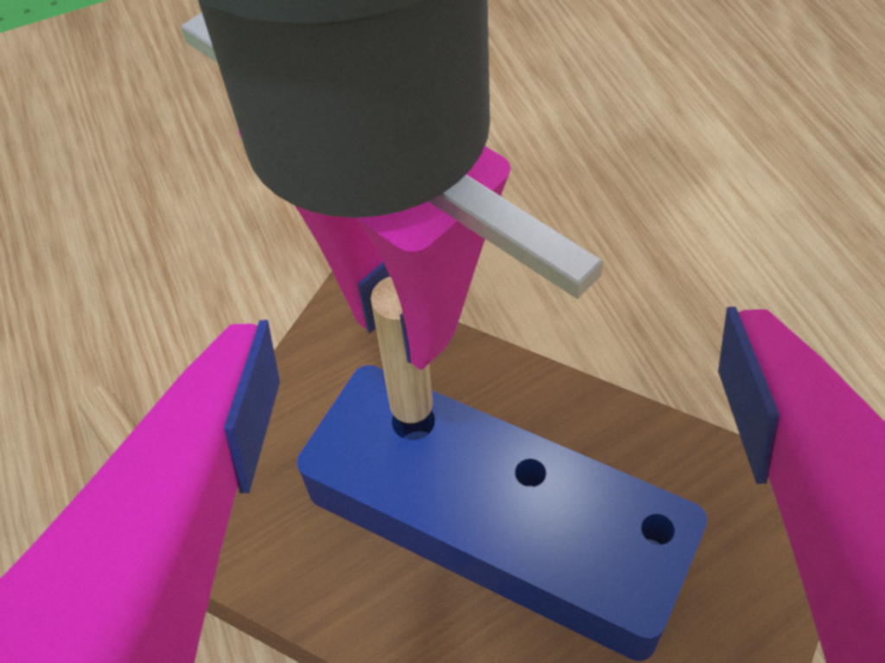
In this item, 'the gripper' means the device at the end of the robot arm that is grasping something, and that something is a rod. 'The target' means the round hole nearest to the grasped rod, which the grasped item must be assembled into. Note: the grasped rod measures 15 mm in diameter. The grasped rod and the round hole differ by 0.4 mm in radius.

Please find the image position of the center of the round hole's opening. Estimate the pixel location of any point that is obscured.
(413, 420)
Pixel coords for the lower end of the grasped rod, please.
(411, 403)
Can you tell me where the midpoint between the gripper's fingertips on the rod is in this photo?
(401, 335)
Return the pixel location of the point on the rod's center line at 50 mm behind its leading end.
(401, 329)
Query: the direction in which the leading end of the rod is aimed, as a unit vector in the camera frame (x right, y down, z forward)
[0.03, 0.50, 0.86]
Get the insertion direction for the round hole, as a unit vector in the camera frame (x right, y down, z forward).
[0.06, 0.55, 0.83]
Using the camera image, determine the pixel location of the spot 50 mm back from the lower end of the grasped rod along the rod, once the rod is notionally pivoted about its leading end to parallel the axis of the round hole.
(397, 321)
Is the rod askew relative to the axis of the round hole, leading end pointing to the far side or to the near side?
Far side
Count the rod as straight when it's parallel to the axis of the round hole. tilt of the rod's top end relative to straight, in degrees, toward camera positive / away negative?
+4°
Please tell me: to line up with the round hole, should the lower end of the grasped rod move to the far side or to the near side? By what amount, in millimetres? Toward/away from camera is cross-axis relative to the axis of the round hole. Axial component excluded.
0 mm
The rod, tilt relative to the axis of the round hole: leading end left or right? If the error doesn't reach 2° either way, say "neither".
neither
